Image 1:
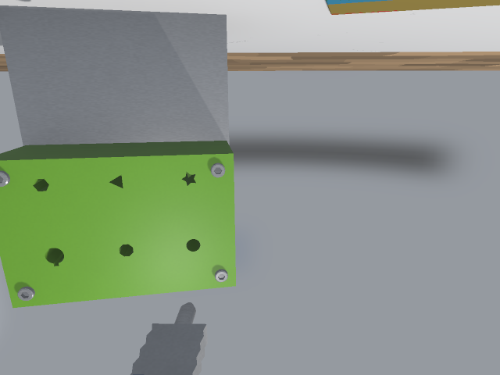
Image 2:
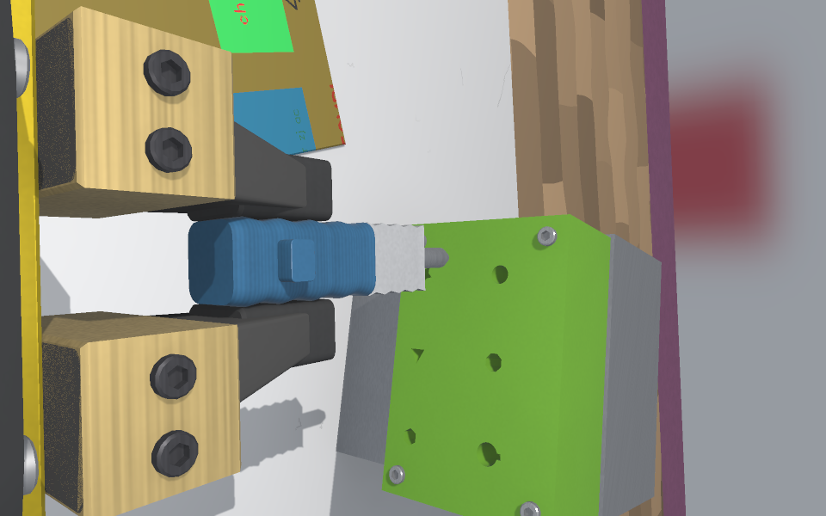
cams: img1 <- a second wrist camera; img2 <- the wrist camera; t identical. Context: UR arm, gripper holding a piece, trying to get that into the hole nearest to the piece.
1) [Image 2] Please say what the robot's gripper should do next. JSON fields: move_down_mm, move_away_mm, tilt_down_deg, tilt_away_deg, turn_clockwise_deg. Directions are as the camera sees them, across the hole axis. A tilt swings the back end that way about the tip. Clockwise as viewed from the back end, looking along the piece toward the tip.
{"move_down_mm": 0.1, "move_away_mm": 3.3, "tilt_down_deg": -10, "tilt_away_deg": 2, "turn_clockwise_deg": 0}
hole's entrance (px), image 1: (193, 245)
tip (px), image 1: (189, 305)
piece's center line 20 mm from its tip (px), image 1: (169, 363)
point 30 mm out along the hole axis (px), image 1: (191, 295)
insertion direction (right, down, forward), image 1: [-0.17, -0.28, 0.95]
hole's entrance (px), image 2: (499, 274)
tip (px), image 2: (445, 257)
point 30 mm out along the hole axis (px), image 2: (433, 254)
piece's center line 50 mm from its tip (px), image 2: (251, 261)
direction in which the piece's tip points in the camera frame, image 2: [0.63, -0.01, 0.78]
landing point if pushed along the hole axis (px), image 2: (510, 277)
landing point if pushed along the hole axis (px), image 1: (191, 253)
